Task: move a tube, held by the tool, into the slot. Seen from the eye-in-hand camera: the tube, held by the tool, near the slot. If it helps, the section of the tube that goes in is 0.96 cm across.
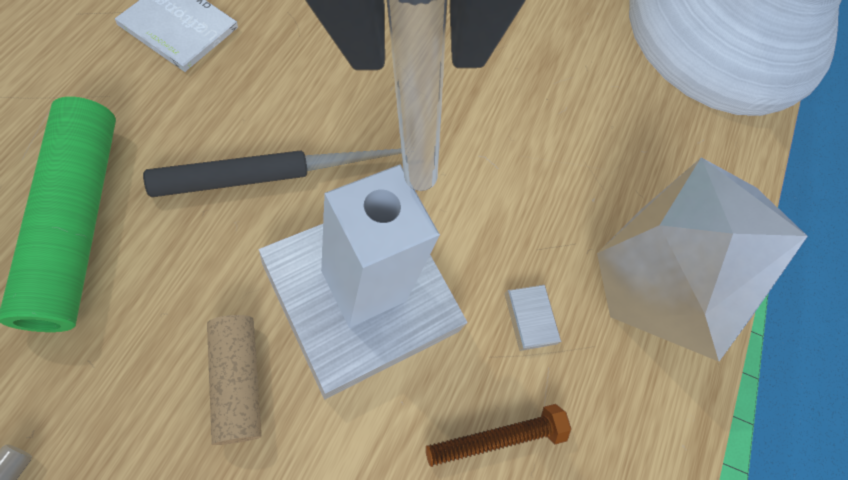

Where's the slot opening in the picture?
[382, 206]

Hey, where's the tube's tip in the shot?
[420, 176]

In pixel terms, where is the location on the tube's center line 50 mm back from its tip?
[418, 85]

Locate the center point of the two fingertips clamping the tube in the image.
[417, 33]

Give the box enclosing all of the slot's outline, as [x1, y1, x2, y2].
[363, 189, 400, 223]

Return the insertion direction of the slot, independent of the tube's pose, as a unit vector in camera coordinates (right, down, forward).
[-0.17, 0.39, 0.91]

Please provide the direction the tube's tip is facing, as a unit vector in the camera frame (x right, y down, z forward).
[0.00, 0.26, 0.97]

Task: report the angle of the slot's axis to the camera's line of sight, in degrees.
27°

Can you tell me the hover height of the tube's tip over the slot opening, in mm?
4.3 mm

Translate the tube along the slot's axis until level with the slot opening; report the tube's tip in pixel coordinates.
[418, 183]

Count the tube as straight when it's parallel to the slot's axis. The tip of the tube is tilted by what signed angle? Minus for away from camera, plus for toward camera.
-11°

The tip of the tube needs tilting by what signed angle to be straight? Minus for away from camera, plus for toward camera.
+11°

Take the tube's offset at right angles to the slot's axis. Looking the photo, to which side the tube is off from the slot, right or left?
Right

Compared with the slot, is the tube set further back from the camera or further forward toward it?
Further back

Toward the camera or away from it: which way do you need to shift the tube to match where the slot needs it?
Toward

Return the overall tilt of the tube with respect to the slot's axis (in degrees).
13°

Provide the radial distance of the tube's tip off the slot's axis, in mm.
13.2 mm
